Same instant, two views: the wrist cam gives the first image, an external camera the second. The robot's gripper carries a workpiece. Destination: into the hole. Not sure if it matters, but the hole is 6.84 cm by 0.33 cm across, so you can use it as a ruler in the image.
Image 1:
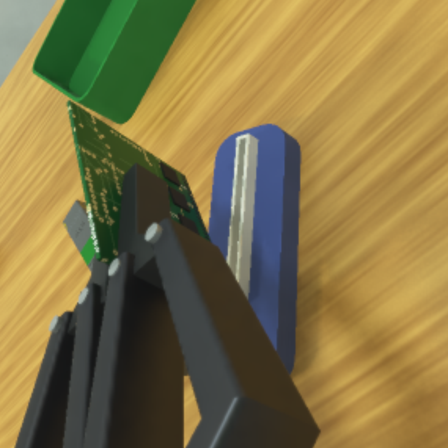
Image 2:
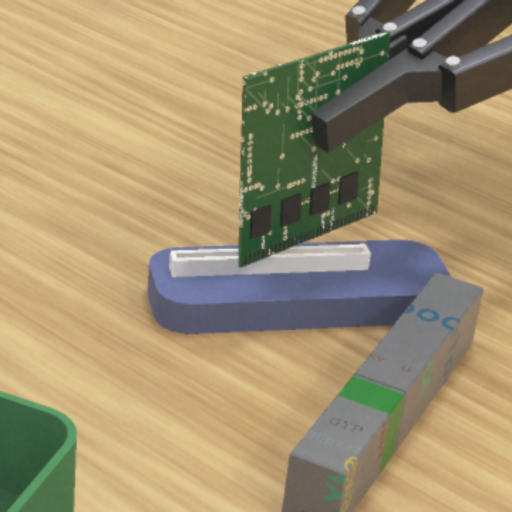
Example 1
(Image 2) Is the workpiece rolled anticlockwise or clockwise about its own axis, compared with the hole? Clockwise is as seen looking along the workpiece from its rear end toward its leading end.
anticlockwise

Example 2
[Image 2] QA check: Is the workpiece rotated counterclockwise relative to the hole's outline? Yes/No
Yes

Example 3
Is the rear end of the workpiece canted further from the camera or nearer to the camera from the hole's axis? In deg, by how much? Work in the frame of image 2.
further, 4.2°

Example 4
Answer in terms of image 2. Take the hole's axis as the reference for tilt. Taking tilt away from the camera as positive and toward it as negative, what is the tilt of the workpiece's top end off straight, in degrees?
+4.2°

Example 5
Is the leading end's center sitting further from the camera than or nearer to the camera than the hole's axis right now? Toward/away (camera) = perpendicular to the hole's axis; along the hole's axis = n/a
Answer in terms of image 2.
nearer

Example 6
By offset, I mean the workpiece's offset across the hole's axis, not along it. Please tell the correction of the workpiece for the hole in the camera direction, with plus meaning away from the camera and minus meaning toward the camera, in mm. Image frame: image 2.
+3.3 mm

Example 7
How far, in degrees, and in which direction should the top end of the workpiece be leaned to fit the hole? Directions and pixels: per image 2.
4.2° to the right

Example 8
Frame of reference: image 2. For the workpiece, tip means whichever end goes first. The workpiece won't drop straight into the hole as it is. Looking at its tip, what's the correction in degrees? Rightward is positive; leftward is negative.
-4.2°
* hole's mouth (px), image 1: (236, 213)
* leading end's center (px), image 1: (207, 235)
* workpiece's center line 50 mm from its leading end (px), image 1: (120, 189)
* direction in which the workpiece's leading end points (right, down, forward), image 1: [0.65, 0.37, 0.66]
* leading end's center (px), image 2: (309, 239)
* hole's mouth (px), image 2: (271, 251)
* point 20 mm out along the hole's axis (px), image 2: (277, 202)
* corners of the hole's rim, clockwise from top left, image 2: (175, 252), (363, 245), (365, 250), (177, 257)
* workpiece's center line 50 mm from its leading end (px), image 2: (316, 103)
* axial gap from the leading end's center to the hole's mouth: 8.8 mm
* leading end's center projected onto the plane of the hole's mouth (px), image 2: (307, 260)
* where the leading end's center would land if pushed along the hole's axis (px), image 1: (221, 241)

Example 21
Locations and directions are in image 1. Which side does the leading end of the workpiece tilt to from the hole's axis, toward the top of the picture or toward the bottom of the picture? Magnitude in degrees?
down, 4.7°

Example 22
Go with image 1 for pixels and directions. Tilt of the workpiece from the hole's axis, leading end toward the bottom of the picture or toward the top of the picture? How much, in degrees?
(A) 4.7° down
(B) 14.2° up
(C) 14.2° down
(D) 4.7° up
A
